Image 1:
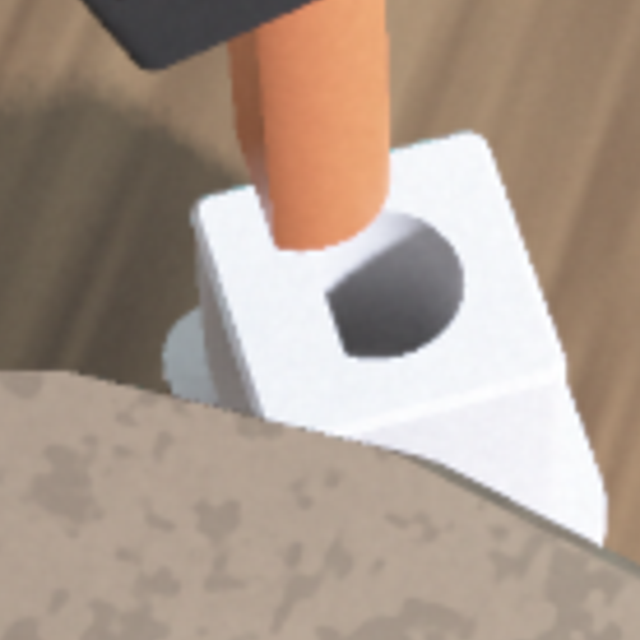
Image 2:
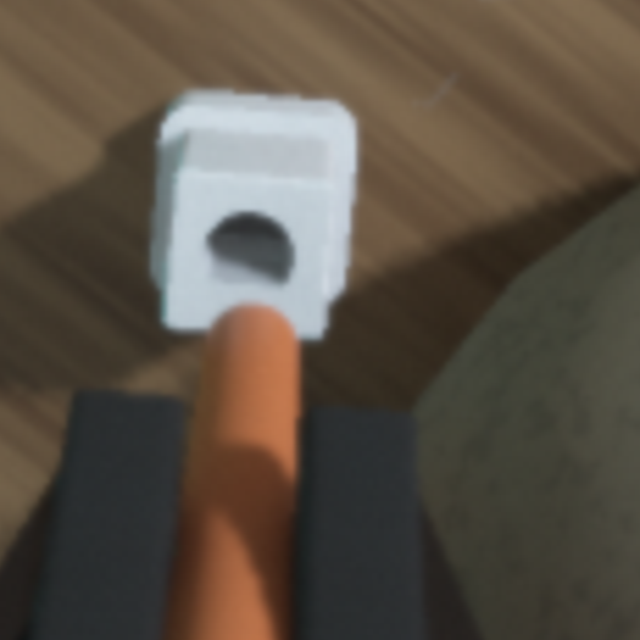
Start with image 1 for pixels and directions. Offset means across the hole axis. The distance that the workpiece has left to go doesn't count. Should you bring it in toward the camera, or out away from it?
Out away from it
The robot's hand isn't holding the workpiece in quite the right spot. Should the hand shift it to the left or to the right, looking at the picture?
It should shift it to the right.
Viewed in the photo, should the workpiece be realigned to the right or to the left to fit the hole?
Right
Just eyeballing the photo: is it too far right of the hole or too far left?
It's too far left.
